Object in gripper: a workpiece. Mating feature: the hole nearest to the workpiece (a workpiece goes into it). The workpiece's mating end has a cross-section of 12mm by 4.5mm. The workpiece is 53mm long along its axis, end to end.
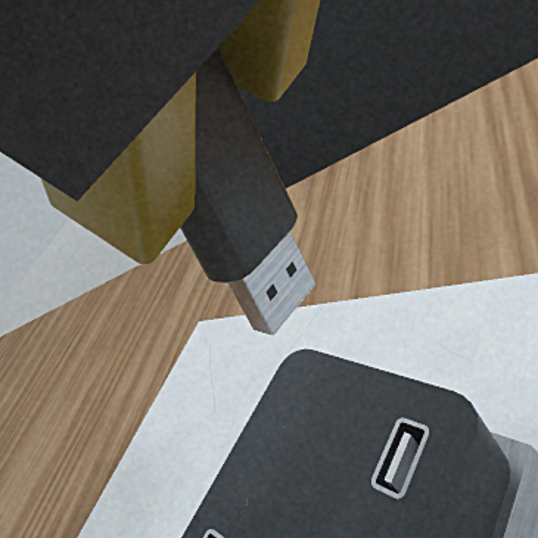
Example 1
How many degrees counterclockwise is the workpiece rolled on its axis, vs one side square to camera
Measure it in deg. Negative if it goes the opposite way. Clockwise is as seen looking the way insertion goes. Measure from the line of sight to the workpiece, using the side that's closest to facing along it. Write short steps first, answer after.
Across its tip, its midline runs from (263, 333) to (306, 282)
Square to the camera, that would run from (251, 324) to (319, 290)
So it's rolled about 36° counterclockwise
Final answer: 36
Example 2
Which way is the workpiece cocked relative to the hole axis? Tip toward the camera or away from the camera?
toward
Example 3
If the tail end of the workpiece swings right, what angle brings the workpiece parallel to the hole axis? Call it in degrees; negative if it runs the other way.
-9
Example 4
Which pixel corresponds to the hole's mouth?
(400, 456)
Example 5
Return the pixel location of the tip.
(285, 307)
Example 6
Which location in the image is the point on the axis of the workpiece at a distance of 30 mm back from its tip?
(202, 146)
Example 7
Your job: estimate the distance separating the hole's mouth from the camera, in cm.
12.9 cm
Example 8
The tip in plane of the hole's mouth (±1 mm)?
no
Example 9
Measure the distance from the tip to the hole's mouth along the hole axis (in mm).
43.1 mm
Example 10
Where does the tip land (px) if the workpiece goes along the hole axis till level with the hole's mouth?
(400, 456)
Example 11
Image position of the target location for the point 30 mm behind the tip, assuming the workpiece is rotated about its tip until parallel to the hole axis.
(179, 169)
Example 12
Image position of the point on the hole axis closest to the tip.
(285, 307)
